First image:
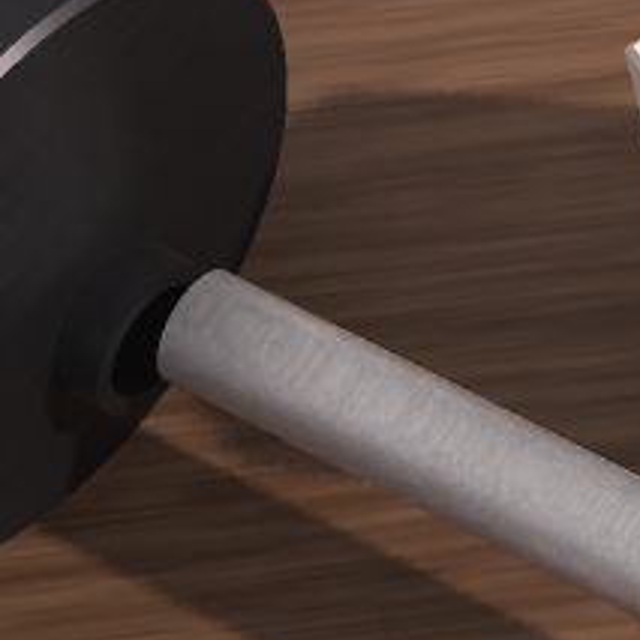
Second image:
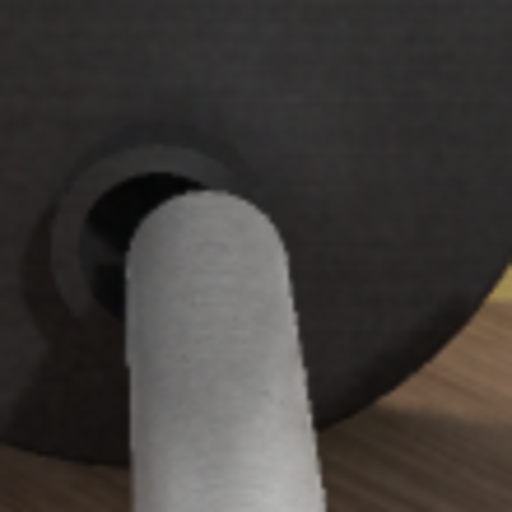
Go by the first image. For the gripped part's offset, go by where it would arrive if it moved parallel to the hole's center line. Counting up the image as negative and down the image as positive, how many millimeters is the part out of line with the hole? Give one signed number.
-2.8 mm

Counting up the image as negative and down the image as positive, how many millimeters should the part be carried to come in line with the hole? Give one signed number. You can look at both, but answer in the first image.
+2.8 mm

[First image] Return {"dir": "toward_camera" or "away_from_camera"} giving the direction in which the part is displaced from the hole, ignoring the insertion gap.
{"dir": "away_from_camera"}

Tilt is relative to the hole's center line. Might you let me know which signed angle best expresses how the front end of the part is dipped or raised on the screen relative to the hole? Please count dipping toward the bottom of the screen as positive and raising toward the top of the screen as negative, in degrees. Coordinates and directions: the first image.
+3°

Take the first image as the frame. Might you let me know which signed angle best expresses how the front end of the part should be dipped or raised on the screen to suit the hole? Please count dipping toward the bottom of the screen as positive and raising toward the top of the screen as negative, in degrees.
-3°
